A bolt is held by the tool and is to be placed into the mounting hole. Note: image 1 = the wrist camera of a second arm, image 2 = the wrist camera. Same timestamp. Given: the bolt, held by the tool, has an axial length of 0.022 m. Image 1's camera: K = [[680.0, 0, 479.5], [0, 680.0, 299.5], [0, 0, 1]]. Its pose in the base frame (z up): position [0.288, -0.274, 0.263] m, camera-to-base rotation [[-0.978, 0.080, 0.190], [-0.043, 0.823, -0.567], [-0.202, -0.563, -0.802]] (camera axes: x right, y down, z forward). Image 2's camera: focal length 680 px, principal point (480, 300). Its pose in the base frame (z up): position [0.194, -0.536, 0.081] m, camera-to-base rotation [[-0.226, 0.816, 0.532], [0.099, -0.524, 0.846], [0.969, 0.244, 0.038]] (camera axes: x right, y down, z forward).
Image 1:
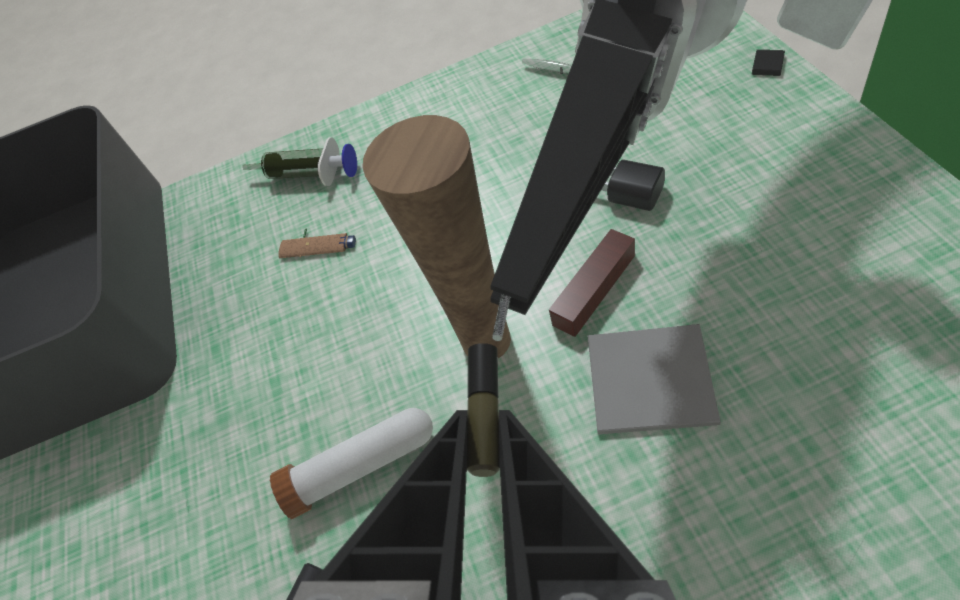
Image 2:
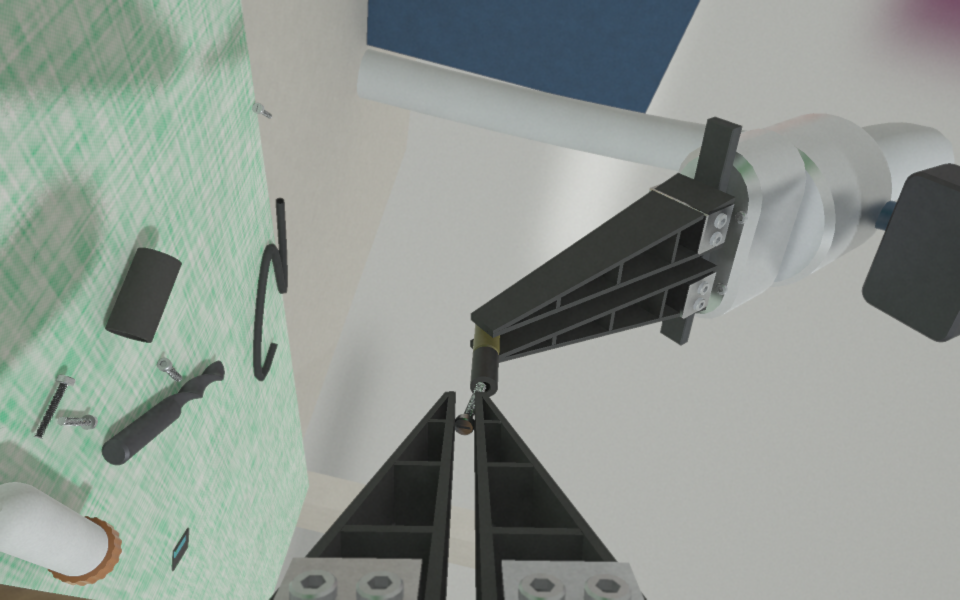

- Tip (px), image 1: (497, 338)
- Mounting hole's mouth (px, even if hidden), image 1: (482, 350)
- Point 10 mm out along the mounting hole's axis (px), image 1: (482, 320)
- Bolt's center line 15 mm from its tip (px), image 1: (504, 300)
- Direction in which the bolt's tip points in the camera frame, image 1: [-0.17, 0.73, -0.66]
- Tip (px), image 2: (481, 386)
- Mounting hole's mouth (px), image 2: (483, 387)
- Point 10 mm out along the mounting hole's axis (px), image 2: (482, 410)
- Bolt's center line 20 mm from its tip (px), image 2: (464, 423)
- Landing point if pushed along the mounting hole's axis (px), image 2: (481, 376)
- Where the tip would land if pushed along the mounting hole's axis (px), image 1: (497, 351)

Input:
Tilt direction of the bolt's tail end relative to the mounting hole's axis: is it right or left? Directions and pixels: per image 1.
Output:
Right

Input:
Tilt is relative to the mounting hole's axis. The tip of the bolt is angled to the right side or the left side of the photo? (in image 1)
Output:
It is angled to the left side.

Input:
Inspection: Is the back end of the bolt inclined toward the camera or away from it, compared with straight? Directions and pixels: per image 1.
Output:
The back end is inclined 11° away from the camera.

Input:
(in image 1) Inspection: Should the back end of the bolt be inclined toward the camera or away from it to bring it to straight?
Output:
The back end should be inclined 11° toward the camera.

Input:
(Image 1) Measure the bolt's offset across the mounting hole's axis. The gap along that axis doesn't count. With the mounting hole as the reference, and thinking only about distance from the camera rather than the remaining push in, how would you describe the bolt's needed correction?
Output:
Closer to the camera

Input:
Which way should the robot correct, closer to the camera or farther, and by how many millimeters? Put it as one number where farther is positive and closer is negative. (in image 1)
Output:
-0.9 mm

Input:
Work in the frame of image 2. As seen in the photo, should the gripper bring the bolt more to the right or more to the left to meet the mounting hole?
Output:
It should bring it more to the right.

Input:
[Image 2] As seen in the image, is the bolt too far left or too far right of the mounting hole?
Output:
Too far left
